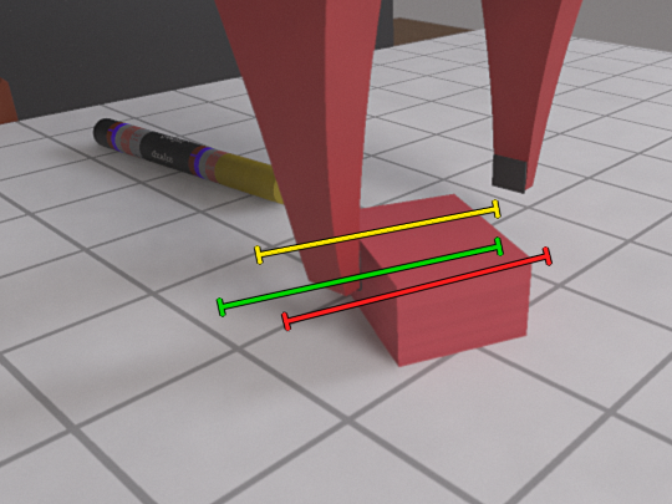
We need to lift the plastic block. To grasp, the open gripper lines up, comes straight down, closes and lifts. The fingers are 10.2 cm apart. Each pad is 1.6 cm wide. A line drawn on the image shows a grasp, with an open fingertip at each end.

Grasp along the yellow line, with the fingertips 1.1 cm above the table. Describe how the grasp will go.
The fingers miss it, and close on air.
